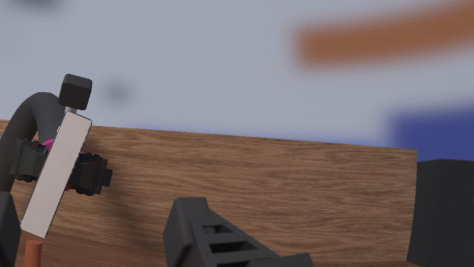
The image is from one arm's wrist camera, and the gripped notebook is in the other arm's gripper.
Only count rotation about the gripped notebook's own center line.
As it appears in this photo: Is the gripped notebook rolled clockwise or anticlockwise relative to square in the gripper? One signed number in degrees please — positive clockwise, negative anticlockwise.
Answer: 10
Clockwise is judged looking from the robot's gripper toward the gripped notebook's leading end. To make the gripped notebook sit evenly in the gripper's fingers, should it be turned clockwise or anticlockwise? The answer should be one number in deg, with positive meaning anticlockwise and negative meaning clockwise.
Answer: -10
